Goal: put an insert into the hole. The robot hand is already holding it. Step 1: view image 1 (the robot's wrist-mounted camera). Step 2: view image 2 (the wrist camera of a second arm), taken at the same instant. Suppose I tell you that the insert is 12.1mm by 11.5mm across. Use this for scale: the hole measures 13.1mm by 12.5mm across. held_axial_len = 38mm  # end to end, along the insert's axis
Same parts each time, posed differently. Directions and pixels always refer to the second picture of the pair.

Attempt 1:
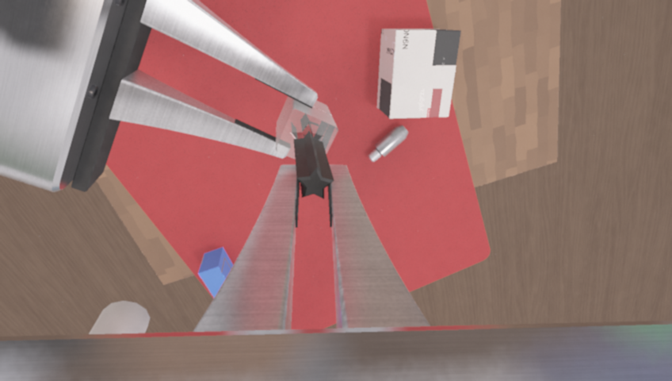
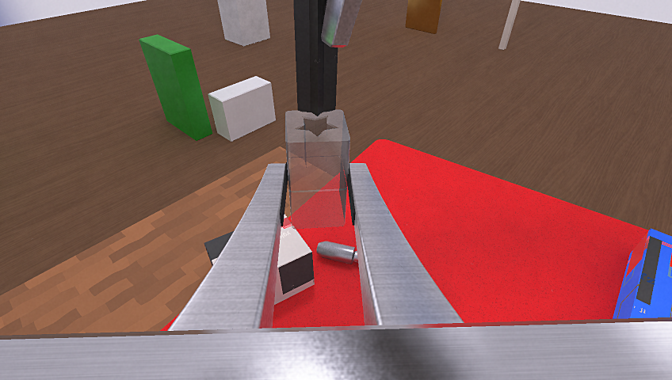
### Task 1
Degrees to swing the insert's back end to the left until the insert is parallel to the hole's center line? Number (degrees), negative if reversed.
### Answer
0
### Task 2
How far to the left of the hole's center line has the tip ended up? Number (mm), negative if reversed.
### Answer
0
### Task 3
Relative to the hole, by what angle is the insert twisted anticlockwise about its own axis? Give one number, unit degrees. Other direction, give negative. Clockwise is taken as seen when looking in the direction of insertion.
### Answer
0

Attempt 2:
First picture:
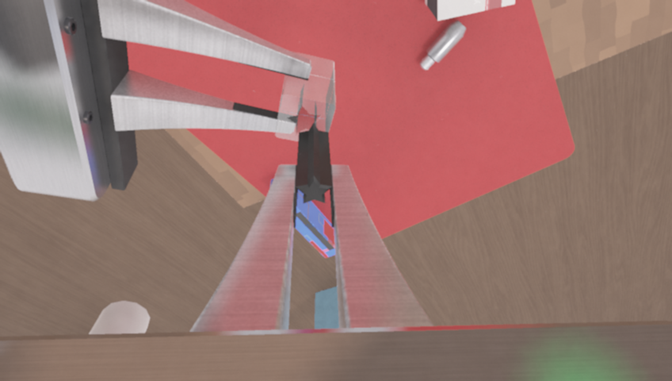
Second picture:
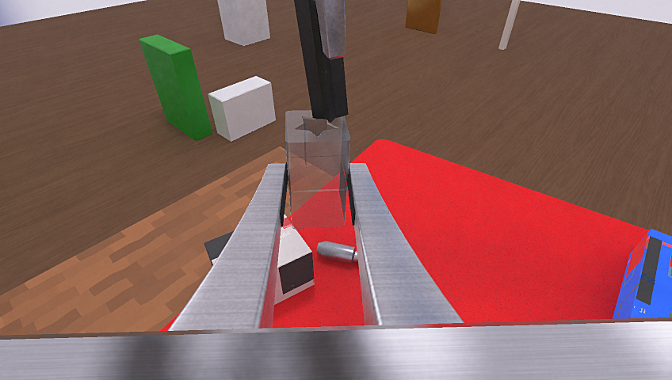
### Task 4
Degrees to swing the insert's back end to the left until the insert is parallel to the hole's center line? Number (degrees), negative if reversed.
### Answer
-7
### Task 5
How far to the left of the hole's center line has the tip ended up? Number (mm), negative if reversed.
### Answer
-5
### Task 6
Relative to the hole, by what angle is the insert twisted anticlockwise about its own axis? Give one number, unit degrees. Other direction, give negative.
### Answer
-6

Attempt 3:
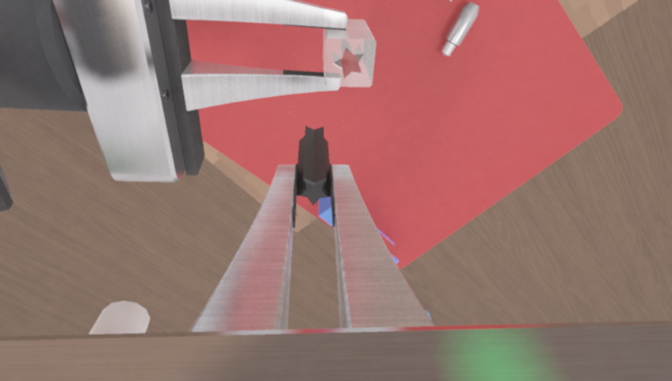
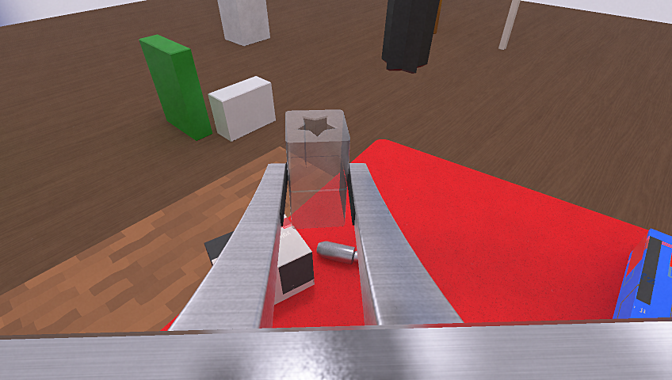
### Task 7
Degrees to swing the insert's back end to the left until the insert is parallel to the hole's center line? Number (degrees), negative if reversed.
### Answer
0
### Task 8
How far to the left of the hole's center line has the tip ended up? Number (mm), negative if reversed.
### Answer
-24
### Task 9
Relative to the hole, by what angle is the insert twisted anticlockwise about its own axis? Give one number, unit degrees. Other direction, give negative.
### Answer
15
